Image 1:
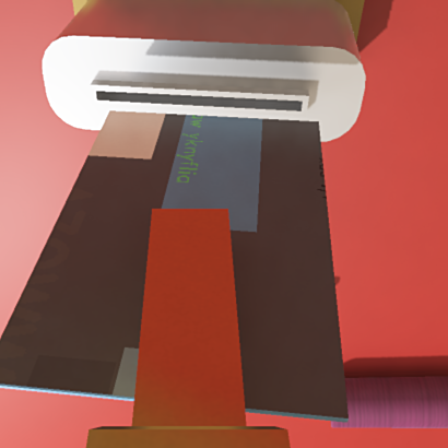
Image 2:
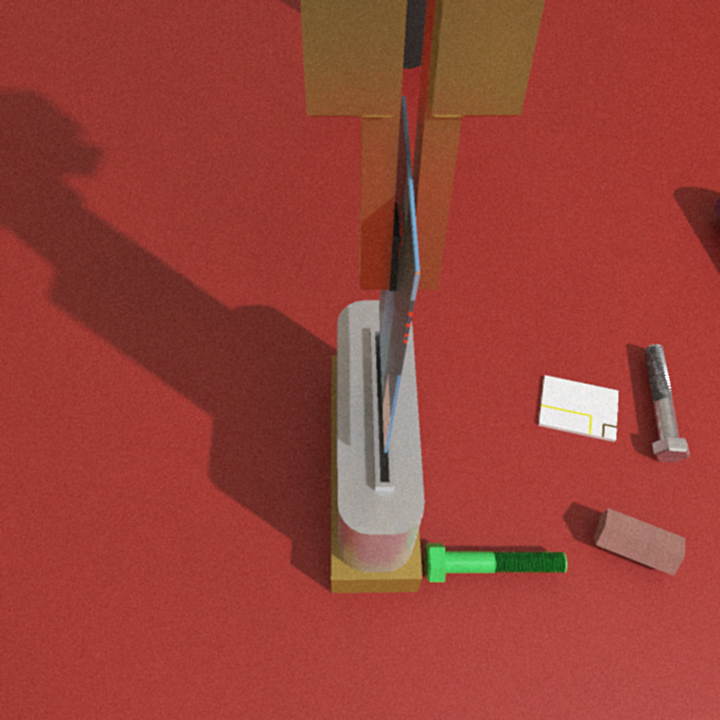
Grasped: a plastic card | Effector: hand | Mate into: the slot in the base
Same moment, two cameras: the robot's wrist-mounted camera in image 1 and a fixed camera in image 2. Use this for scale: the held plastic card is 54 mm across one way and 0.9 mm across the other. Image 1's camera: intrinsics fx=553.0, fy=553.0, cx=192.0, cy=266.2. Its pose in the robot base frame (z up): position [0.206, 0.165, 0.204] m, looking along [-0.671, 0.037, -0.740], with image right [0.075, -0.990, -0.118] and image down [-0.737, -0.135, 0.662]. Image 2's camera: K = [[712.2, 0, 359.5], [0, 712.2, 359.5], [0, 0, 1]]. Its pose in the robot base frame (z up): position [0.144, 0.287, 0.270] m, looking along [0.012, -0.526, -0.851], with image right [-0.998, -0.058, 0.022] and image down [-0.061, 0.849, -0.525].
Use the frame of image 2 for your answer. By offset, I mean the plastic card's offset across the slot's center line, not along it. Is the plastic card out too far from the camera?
Yes

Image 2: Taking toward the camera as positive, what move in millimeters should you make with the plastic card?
4.9 mm

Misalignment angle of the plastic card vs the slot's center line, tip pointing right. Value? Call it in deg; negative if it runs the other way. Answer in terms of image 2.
-1

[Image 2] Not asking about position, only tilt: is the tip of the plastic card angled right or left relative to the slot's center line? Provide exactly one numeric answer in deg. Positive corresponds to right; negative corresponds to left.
-1

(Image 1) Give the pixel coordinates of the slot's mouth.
[197, 100]

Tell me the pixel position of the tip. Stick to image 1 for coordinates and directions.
[212, 117]

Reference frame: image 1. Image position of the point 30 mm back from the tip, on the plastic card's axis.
[200, 183]

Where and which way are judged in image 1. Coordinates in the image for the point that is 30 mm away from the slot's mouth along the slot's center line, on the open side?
[182, 158]

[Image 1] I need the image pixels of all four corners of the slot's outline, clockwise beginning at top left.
[95, 90], [302, 100], [301, 111], [96, 100]

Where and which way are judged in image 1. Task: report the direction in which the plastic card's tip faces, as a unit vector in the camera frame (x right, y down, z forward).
[0.12, -0.68, 0.73]

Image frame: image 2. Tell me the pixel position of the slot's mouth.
[381, 402]

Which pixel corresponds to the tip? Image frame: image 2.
[382, 375]

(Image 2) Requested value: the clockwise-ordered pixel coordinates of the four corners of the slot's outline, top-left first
[374, 331], [383, 331], [389, 482], [380, 482]

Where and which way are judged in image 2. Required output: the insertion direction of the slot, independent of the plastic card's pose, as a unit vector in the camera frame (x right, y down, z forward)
[-0.02, 0.53, 0.85]

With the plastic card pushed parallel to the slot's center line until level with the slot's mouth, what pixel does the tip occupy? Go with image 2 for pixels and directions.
[381, 389]

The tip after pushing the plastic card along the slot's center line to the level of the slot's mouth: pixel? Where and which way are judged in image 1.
[215, 101]
